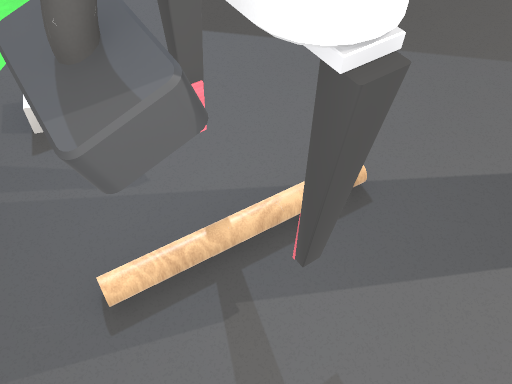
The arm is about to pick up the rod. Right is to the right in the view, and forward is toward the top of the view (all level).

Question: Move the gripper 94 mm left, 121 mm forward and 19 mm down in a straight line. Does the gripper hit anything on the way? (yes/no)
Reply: no
